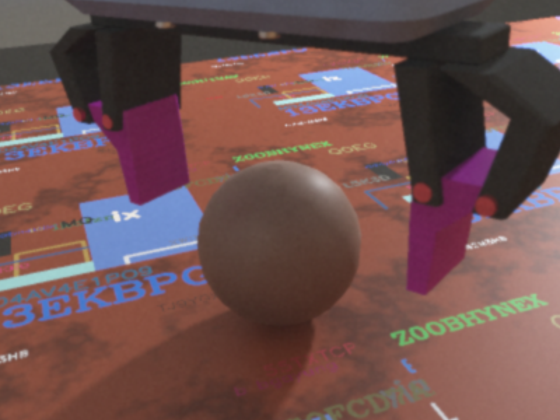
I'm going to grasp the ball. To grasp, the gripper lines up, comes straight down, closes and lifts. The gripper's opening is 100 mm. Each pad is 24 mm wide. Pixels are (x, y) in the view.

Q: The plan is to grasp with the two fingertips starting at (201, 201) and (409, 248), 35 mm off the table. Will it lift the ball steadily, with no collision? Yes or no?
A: Yes
